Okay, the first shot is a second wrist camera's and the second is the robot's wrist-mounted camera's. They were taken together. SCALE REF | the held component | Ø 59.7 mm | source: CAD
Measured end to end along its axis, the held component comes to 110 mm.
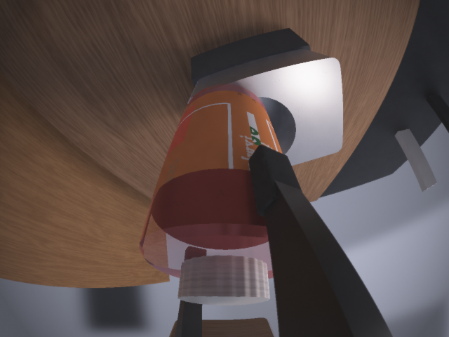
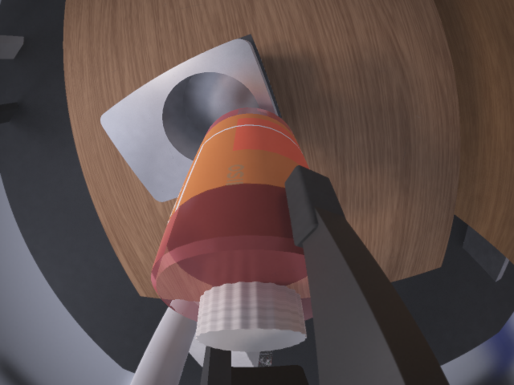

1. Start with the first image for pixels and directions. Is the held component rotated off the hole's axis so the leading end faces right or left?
right
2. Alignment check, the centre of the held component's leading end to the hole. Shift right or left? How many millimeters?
21.6 mm right
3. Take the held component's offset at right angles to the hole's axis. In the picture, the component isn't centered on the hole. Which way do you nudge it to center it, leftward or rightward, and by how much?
Rightward, 21.6 mm
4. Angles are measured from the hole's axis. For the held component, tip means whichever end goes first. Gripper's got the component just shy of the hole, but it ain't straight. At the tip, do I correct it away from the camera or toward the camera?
Away
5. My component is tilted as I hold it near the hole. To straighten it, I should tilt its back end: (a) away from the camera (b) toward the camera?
b
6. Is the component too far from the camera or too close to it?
Too close to the camera, by 22.3 mm.
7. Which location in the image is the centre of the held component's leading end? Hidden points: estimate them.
[225, 123]
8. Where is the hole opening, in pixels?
[257, 135]
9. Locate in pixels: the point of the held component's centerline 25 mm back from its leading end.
[225, 143]
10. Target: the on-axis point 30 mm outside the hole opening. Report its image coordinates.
[263, 158]
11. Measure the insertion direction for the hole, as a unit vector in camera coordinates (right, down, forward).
[-0.02, -0.65, 0.76]
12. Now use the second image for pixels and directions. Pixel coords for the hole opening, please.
[209, 122]
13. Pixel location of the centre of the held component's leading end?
[249, 152]
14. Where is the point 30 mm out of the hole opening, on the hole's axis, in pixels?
[199, 143]
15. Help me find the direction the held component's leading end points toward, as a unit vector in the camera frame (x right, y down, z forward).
[-0.03, -0.60, 0.80]
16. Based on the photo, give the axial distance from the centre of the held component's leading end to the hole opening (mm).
11.1
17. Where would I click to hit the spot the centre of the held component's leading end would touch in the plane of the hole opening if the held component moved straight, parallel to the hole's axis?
[250, 144]
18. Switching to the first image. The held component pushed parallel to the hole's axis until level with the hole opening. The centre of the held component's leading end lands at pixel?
[225, 116]
